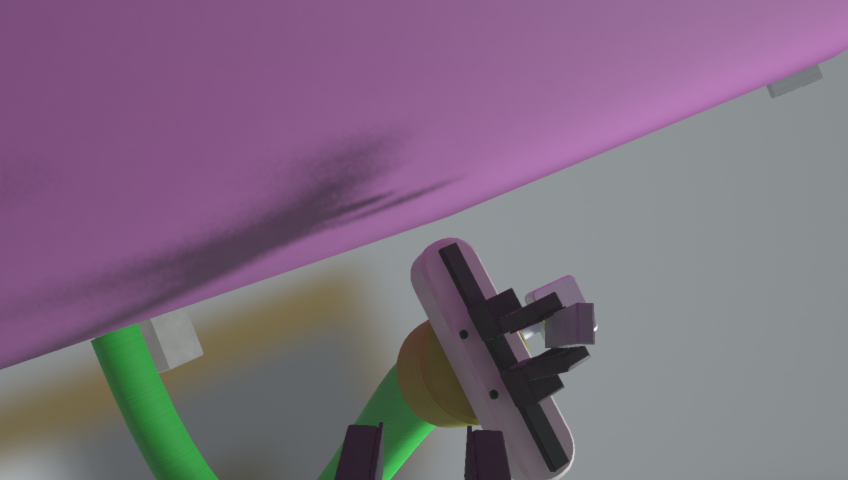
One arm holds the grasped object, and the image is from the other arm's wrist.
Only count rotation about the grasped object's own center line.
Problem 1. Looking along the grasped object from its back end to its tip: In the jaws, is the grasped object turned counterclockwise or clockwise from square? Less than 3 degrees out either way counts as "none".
counterclockwise

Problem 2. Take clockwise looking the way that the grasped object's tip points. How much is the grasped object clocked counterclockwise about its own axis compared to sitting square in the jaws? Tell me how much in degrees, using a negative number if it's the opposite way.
28.8

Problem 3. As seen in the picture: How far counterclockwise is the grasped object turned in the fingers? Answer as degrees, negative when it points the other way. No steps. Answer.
-28.8

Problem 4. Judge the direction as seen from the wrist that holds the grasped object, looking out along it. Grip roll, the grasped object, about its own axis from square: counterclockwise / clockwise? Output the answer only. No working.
counterclockwise
